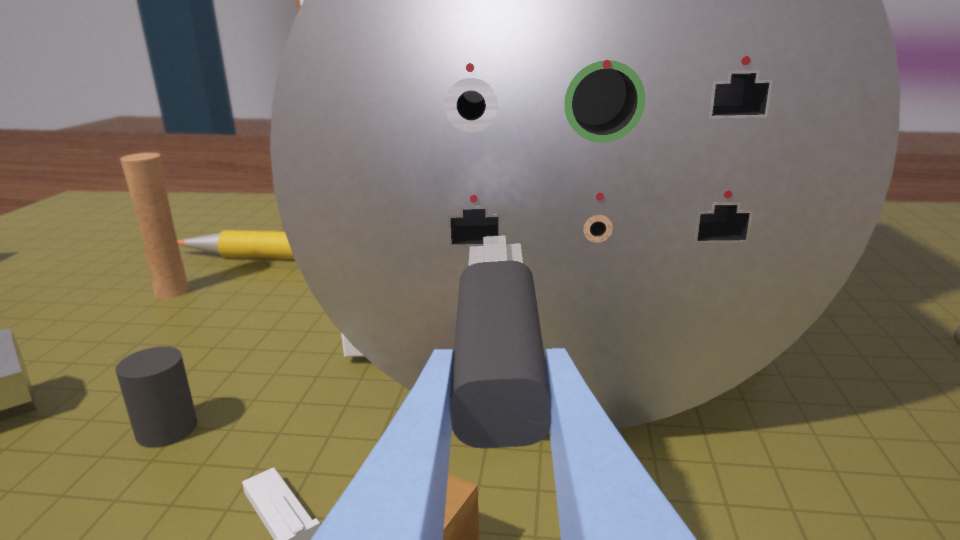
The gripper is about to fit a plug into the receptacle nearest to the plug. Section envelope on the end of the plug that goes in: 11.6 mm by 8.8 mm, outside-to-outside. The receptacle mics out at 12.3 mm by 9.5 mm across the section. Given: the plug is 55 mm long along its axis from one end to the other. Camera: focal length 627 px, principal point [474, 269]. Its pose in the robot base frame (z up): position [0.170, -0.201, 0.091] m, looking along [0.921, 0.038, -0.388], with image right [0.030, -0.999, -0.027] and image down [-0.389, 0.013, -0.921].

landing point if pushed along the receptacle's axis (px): [495, 230]
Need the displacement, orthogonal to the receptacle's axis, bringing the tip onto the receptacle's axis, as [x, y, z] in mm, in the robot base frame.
[0.0, 5.5, 0.0]
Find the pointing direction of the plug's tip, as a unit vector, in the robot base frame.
[1.00, 0.01, 0.06]
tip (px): [496, 257]
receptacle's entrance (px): [474, 230]
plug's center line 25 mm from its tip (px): [497, 312]
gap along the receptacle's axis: 19 mm
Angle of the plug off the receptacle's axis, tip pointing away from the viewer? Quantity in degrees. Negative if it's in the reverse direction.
-3
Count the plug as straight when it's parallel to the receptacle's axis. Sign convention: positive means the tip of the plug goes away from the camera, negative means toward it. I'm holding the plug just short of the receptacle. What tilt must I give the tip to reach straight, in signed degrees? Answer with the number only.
3
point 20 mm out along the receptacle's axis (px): [472, 259]
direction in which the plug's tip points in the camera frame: [0.02, -0.44, 0.90]
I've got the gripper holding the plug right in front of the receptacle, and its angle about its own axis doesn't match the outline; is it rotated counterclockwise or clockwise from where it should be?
It's rotated 3° counterclockwise from where it should be.
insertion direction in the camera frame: [0.03, -0.39, 0.92]
